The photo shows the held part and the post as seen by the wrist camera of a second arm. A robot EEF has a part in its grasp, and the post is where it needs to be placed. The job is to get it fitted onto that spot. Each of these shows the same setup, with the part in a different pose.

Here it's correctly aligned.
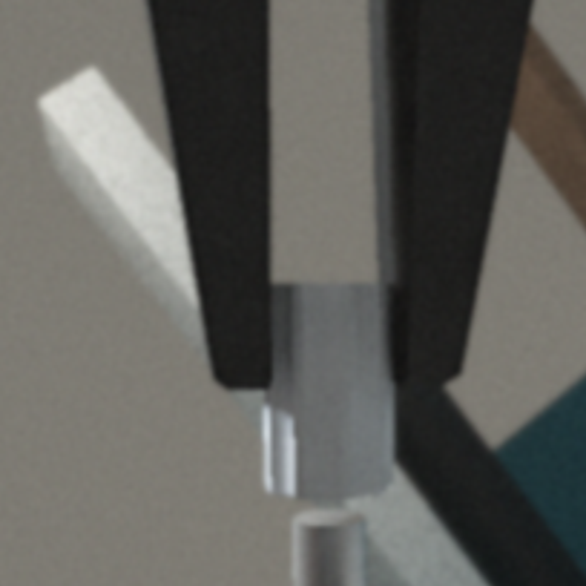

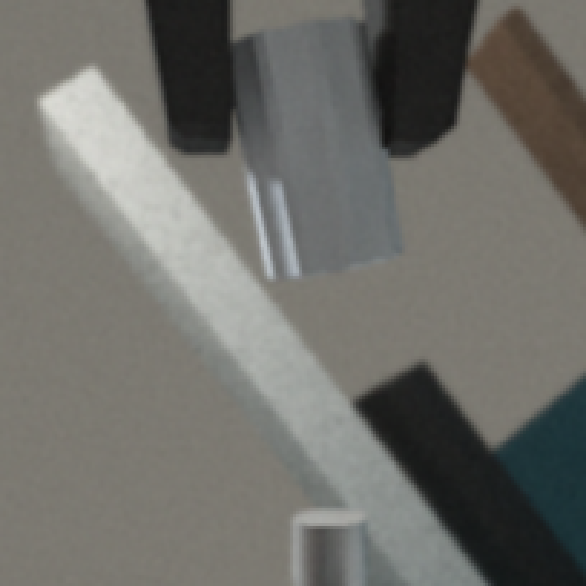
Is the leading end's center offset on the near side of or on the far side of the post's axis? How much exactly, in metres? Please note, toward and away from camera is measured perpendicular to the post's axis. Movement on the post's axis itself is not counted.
Near side, 0.0050 m

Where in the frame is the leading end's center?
(335, 266)

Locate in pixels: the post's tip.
(329, 517)

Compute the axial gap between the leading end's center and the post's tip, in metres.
0.0284 m

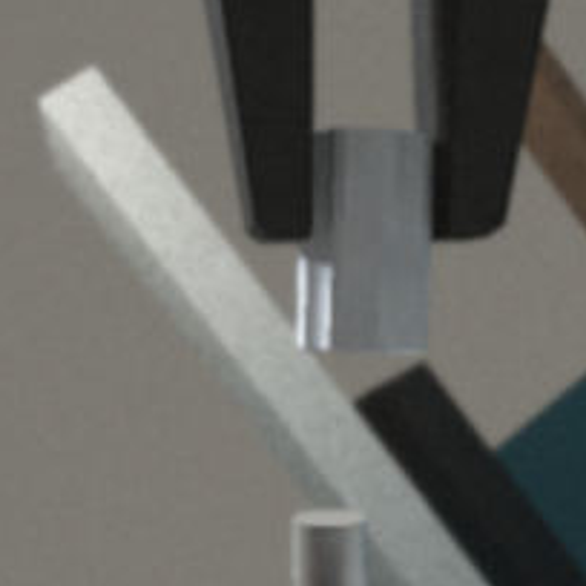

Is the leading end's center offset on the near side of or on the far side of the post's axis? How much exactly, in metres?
Far side, 0.0009 m

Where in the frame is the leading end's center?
(361, 349)

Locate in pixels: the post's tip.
(329, 517)

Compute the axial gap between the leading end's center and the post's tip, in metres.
0.0192 m

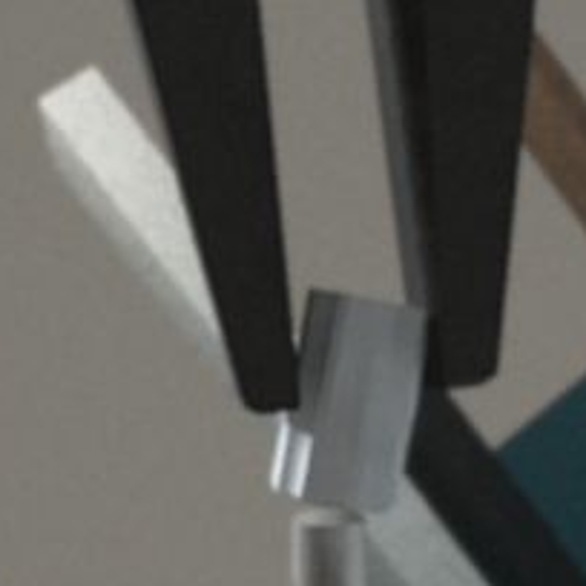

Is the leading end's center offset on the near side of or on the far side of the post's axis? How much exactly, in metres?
Far side, 0.0019 m

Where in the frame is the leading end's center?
(332, 496)

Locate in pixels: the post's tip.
(329, 517)

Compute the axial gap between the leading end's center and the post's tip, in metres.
0.0021 m
